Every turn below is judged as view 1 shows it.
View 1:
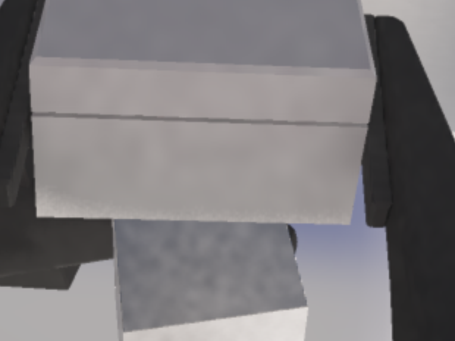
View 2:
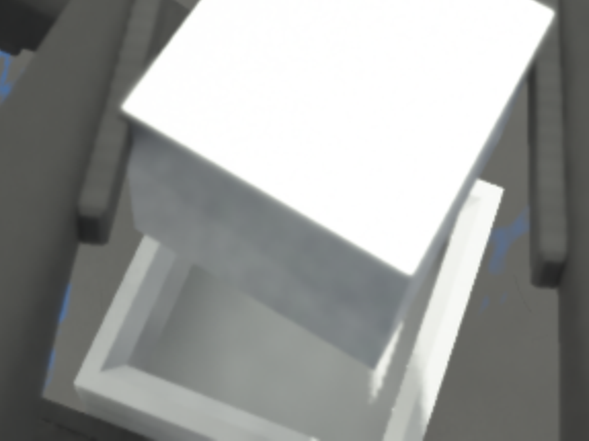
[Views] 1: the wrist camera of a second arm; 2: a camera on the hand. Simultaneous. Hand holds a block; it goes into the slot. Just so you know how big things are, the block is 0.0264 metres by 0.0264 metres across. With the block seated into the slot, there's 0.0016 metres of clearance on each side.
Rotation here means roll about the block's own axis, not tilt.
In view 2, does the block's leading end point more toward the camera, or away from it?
away
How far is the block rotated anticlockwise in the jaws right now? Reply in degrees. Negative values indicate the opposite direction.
24
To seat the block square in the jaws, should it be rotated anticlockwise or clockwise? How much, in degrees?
24° clockwise
